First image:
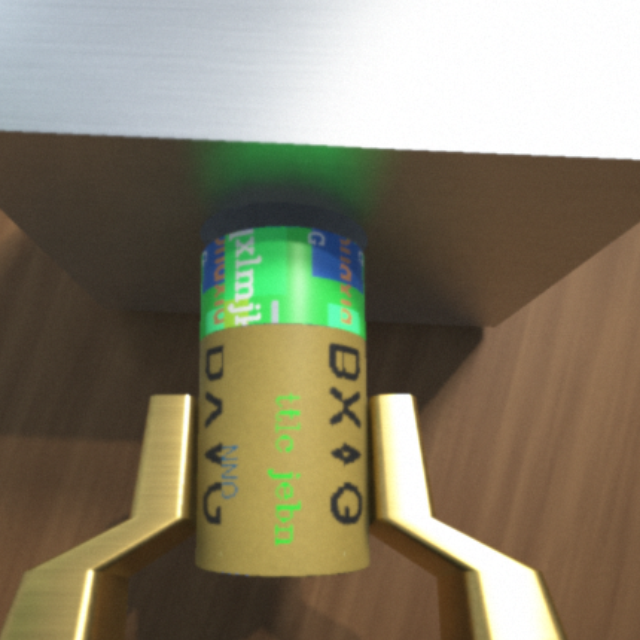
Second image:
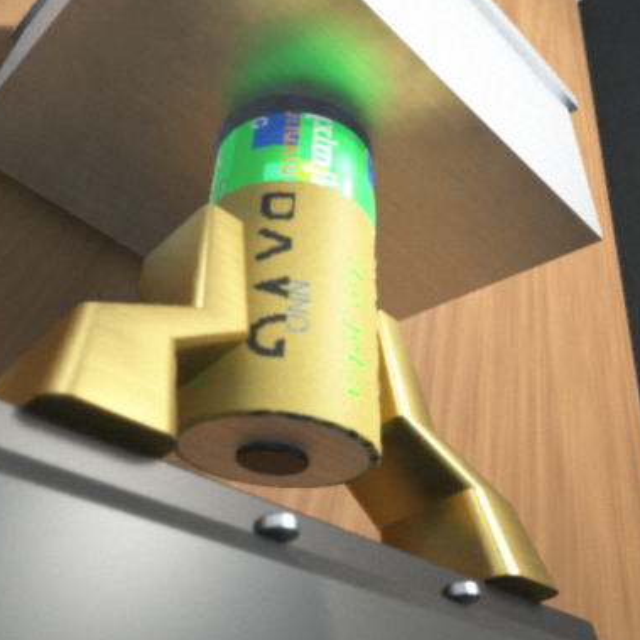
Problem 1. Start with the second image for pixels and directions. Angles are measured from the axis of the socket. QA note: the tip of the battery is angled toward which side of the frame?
Left
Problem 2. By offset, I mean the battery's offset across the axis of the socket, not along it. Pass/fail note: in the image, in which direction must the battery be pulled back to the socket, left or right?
Left
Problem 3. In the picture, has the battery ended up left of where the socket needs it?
No
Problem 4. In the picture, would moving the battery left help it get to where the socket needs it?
Yes
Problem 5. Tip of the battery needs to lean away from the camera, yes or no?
Yes
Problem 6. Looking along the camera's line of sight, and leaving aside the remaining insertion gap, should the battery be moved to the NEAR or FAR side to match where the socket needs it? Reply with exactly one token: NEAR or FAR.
FAR
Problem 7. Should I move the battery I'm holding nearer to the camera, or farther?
I should move it farther.
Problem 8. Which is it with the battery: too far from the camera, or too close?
Too close to the camera, 0.8 mm.
